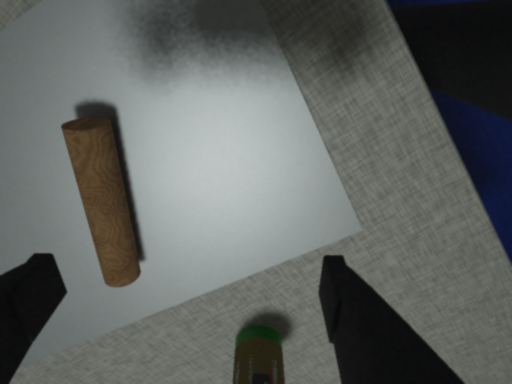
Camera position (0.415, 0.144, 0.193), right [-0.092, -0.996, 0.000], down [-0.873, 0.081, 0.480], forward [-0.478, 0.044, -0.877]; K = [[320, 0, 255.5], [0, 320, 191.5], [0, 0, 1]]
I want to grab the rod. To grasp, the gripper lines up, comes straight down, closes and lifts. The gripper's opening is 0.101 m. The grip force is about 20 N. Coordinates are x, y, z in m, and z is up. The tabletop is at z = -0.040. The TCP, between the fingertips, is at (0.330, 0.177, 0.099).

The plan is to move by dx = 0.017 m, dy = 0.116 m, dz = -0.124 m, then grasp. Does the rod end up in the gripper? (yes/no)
yes

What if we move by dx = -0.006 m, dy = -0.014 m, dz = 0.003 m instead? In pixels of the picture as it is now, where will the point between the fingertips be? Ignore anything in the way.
(227, 288)

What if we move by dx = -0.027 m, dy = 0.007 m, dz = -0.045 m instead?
(201, 253)

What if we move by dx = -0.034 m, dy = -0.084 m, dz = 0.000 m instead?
(397, 320)
